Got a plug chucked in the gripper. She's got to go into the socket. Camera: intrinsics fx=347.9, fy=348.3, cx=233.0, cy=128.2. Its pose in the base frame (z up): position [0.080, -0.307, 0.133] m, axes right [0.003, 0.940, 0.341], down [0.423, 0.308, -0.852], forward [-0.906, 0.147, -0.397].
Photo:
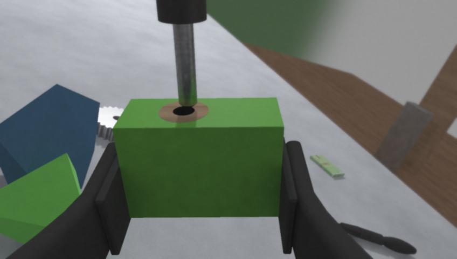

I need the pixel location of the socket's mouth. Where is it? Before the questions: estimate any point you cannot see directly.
(183, 110)
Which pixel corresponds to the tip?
(188, 104)
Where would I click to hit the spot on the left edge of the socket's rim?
(172, 111)
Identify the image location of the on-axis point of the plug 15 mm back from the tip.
(183, 34)
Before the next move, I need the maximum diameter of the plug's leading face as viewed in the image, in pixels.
13
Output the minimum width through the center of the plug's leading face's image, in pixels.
5
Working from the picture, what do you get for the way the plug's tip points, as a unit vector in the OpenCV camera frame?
[0.00, 0.88, 0.48]
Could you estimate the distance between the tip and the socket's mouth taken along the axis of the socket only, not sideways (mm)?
0.9
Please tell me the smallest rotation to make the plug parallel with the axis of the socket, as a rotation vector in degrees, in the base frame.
[1, 0, 0]
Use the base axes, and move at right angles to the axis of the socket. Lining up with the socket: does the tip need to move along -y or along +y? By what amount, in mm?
0.8 mm -y
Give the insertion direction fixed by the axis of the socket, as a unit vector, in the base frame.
[-0.06, 0.35, -0.93]
